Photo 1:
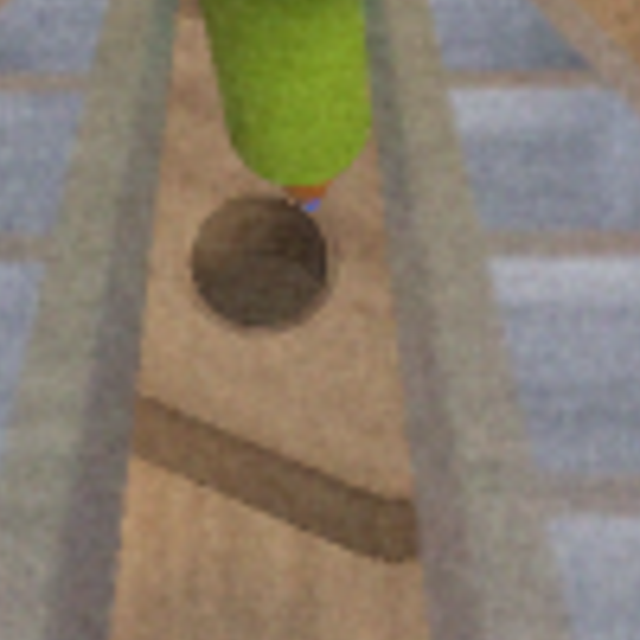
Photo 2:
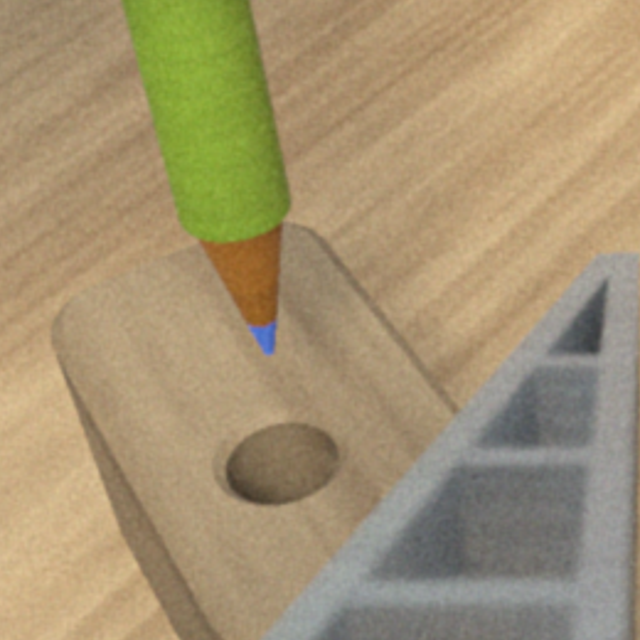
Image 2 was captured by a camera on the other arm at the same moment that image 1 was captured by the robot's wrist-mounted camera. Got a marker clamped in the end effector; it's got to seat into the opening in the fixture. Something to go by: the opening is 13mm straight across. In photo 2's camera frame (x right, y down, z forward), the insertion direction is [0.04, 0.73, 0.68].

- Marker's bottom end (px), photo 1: (310, 204)
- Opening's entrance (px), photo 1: (258, 255)
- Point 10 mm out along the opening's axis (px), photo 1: (253, 222)
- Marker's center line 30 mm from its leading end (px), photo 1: (289, 57)
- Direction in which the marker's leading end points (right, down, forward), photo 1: [0.07, 0.47, 0.88]
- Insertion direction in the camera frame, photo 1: [0.04, 0.43, 0.90]
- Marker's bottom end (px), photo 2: (269, 351)
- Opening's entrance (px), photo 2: (280, 455)
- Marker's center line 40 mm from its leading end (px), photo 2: (190, 16)
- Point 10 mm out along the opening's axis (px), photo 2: (263, 393)
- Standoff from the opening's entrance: 21 mm
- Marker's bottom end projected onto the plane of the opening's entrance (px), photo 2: (302, 483)
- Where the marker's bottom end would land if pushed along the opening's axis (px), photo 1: (314, 274)
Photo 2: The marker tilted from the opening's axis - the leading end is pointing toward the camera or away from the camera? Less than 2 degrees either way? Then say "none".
Toward
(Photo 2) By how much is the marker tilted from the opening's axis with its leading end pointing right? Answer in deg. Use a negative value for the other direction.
-0.7
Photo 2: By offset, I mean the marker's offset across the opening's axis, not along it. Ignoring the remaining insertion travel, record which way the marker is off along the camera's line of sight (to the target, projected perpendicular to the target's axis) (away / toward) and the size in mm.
Toward, 5 mm
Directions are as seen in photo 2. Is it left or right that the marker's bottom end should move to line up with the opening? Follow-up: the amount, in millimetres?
Left, 2 mm
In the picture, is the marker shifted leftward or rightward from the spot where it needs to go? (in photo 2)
It's shifted rightward.
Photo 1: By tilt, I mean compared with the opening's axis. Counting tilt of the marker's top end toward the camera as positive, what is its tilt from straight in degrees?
-2.3°
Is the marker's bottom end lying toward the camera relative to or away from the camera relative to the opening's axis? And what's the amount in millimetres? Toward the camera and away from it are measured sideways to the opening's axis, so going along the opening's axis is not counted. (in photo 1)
Toward, 2 mm
